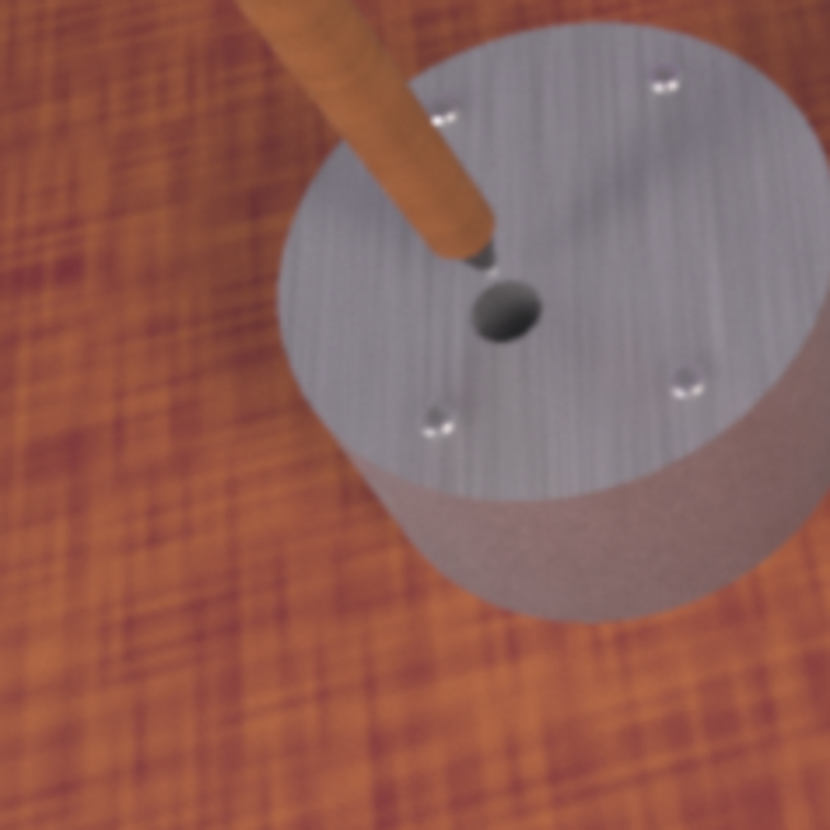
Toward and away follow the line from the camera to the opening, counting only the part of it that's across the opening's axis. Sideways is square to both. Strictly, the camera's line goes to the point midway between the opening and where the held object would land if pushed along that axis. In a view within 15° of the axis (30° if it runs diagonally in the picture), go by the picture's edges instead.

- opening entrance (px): (506, 311)
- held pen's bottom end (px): (493, 273)
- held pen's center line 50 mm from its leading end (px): (341, 64)
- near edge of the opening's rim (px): (519, 338)
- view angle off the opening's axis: 34°
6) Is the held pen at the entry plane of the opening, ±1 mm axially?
no
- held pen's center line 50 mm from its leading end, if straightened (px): (361, 1)
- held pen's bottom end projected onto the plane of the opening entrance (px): (502, 290)
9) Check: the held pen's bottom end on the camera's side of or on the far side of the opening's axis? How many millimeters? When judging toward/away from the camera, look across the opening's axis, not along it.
far side, 2.9 mm
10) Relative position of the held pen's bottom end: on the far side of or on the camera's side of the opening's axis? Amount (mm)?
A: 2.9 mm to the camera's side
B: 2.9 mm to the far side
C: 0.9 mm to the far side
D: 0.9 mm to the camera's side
B
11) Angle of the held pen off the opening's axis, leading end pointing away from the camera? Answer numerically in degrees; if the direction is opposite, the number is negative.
+7
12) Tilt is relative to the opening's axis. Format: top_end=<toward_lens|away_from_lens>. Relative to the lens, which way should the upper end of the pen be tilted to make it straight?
top_end=away_from_lens
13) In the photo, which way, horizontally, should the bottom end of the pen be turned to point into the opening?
Left
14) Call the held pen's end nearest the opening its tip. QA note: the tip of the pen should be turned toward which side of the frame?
Left
